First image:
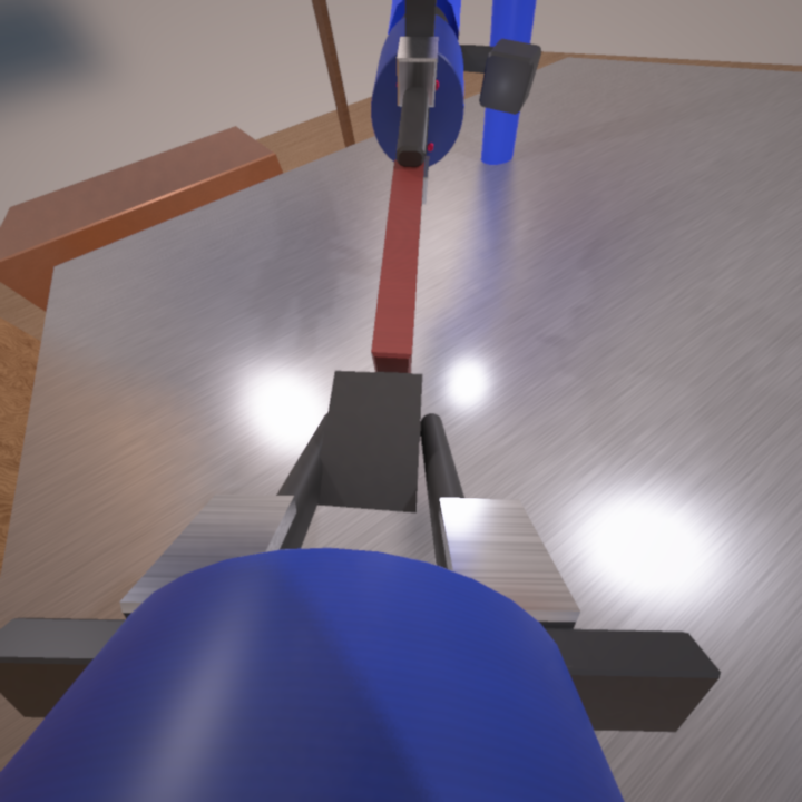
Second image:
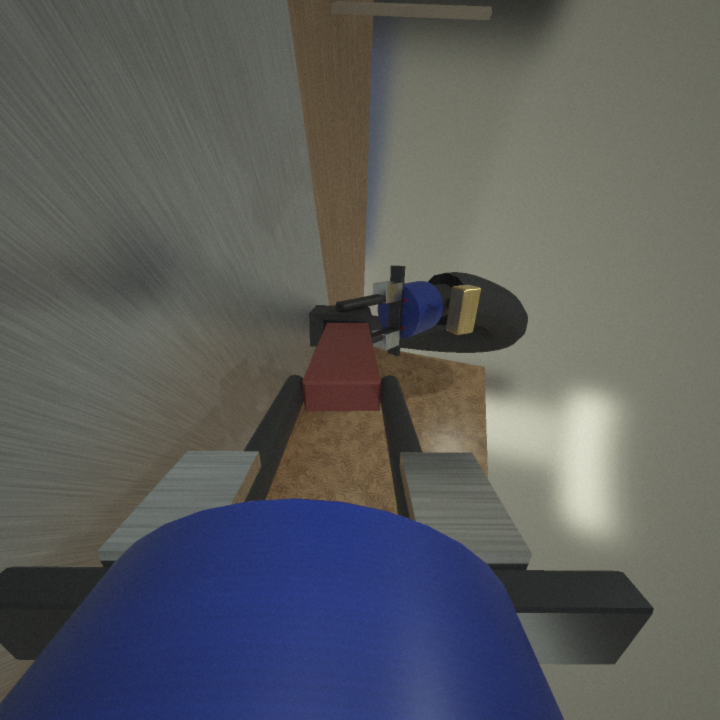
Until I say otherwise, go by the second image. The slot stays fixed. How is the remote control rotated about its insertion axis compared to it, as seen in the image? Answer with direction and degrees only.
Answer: counterclockwise 2.4 degrees
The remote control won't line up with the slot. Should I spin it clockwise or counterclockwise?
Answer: Spin it 2.4° clockwise.
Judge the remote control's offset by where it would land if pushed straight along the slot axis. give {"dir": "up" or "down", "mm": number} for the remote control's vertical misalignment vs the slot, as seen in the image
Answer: {"dir": "up", "mm": 2.4}
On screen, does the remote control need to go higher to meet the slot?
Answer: No
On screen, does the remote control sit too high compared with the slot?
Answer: Yes
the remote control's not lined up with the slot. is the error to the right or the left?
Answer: to the right
